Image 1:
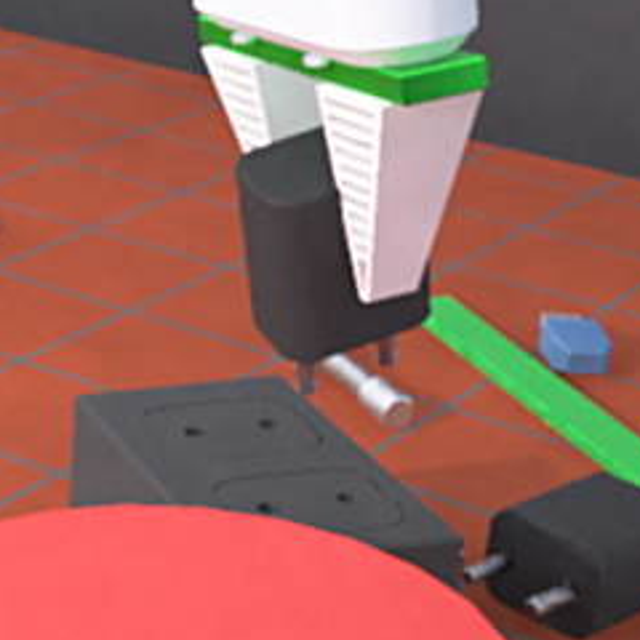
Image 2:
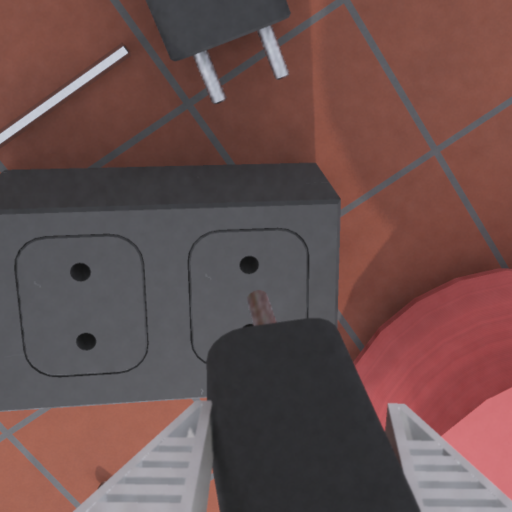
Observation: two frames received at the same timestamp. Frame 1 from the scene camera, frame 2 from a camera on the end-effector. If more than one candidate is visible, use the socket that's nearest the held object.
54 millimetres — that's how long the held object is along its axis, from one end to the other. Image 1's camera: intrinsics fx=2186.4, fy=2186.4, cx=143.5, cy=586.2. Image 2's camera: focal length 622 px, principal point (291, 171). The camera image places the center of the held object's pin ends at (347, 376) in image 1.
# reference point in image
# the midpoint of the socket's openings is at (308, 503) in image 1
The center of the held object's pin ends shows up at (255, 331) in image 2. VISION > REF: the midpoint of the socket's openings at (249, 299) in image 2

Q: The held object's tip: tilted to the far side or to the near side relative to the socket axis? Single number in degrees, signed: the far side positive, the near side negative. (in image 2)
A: -16
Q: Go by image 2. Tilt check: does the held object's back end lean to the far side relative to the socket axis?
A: yes
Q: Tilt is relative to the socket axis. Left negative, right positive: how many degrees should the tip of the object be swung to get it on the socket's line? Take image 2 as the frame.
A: 6°
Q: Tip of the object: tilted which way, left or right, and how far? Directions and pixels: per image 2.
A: 6° to the left
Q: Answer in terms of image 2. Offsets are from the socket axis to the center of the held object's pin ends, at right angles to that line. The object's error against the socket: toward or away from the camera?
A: Toward
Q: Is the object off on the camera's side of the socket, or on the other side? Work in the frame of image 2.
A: the camera's side
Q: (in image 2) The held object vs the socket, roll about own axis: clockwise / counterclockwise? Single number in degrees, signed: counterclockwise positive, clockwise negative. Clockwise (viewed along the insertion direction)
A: 0
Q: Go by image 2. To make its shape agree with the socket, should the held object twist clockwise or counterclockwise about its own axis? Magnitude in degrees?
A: 0°
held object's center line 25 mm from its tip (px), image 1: (338, 278)
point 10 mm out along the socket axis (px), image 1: (312, 461)
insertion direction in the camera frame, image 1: [-0.06, 0.88, 0.47]
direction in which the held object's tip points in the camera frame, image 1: [0.13, 0.75, 0.65]
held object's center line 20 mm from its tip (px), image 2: (277, 407)
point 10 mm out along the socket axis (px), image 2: (252, 317)
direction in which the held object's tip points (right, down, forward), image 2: [-0.25, -0.48, 0.84]
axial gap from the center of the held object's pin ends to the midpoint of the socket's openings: 28.9 mm
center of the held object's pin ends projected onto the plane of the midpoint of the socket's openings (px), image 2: (247, 276)
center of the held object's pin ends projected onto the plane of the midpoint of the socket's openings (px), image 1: (333, 498)
